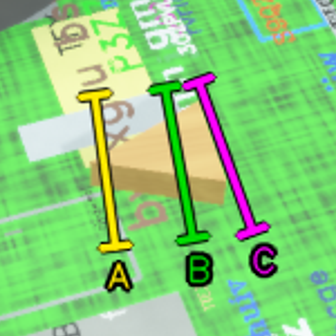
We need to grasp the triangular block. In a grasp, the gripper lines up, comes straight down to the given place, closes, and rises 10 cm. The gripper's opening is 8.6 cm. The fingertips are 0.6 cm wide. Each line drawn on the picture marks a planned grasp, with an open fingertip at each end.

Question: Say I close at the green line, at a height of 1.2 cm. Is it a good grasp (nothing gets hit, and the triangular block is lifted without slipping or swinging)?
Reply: Yes
